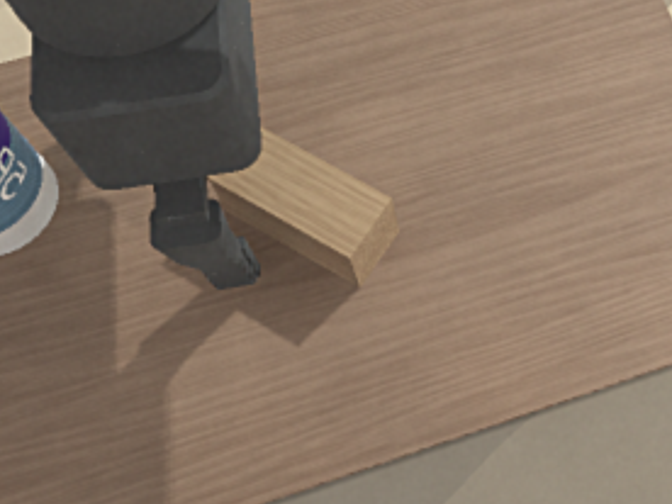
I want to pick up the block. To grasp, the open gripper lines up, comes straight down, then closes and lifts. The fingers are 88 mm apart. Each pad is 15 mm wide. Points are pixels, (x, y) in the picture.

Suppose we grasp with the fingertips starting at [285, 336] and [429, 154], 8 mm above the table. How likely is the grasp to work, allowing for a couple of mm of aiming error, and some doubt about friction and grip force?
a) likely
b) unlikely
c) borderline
a
